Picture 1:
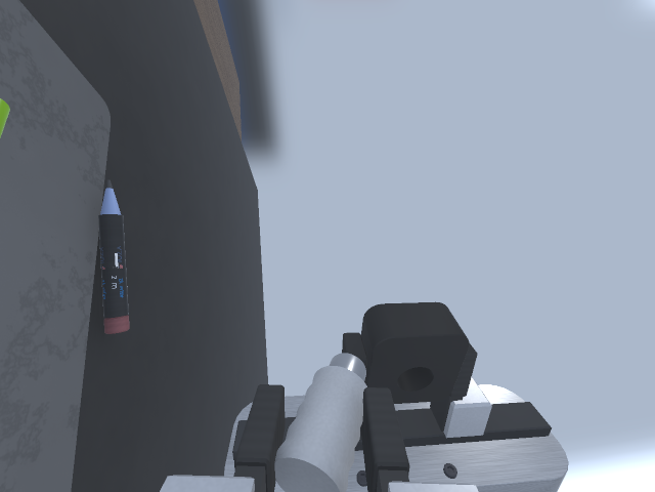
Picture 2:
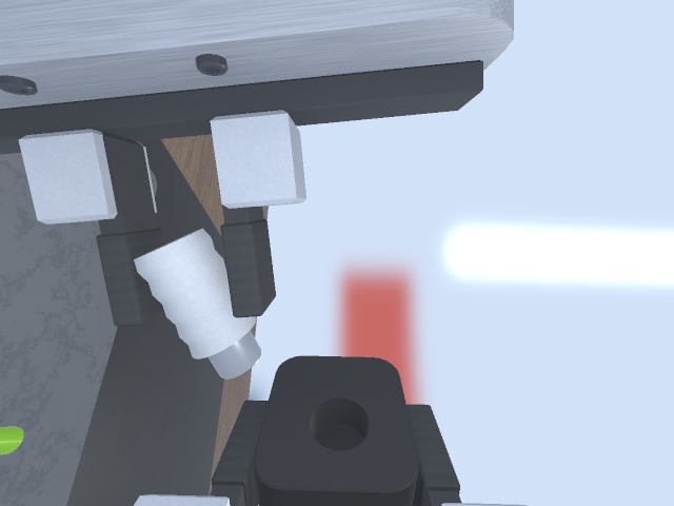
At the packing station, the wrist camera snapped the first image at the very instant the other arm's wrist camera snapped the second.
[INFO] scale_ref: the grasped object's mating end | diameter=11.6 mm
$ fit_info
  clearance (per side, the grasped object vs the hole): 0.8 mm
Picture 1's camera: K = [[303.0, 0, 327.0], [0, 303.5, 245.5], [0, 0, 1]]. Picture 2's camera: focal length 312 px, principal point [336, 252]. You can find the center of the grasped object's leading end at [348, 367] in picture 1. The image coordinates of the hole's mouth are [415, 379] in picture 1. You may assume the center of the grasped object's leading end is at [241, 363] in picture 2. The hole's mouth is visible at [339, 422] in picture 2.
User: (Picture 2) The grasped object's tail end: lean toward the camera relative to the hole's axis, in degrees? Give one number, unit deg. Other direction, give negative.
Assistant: -11.2

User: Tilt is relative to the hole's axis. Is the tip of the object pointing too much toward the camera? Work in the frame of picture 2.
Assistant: Yes
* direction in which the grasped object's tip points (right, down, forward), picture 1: [0.32, -0.37, 0.87]
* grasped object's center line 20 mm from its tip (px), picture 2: [202, 297]

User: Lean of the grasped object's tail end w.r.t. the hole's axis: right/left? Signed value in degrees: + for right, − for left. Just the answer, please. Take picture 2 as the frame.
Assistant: -22.3

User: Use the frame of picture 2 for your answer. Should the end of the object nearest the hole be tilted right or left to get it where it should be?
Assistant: left
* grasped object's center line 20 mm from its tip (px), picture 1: [328, 423]
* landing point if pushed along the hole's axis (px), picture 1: [346, 357]
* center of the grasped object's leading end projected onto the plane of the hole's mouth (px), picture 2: [243, 374]

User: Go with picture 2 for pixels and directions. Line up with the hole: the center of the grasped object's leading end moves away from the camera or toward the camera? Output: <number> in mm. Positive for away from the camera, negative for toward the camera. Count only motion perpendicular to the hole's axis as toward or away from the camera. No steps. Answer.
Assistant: -18

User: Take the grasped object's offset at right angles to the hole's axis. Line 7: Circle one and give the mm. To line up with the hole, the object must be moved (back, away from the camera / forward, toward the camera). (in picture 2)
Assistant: Forward, toward the camera, 18 mm
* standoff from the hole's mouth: 4 mm

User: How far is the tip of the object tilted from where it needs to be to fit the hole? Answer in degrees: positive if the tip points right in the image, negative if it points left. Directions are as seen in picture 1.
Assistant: +21.1°

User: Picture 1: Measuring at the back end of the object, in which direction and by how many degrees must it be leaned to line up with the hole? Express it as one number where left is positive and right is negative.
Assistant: -21.1°
